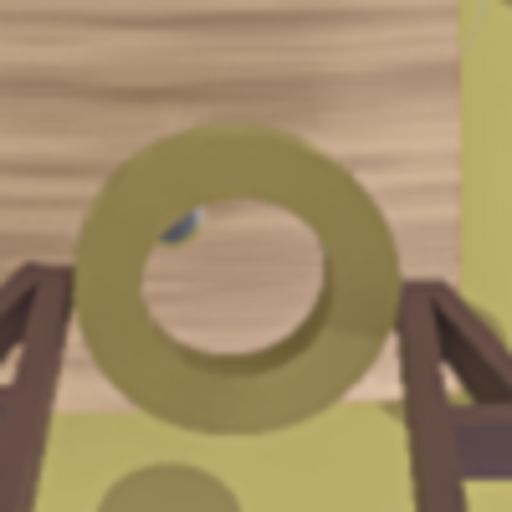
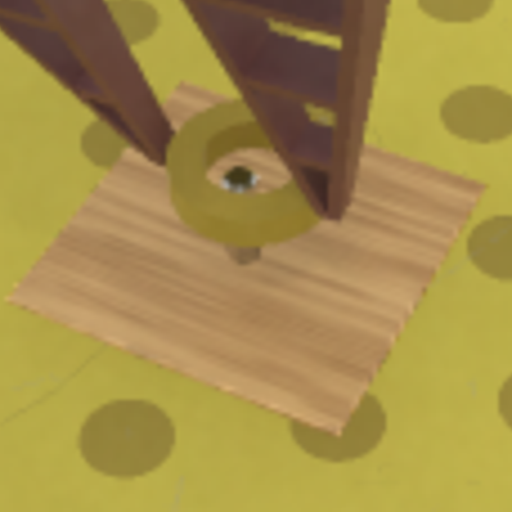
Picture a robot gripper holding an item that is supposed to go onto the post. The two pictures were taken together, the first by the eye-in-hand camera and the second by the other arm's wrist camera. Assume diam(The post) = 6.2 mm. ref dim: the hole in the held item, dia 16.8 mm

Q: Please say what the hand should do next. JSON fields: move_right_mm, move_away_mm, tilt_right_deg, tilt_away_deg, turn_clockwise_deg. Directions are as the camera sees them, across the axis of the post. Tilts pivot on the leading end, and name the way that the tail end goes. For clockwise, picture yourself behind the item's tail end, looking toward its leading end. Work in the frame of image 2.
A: {"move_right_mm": -2.4, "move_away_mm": 6.1, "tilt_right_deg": 0, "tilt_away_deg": 0, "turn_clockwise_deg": 0}
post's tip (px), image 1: (170, 219)
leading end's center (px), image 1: (231, 270)
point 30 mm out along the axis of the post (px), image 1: (195, 314)
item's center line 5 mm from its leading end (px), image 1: (237, 285)
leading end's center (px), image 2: (253, 184)
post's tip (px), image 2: (239, 176)
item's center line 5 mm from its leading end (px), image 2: (252, 163)
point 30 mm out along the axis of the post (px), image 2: (230, 47)
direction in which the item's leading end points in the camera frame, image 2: [0.00, 0.74, 0.68]
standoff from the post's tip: 4 mm
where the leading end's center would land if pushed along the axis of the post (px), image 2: (254, 201)
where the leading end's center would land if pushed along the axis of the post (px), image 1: (226, 258)
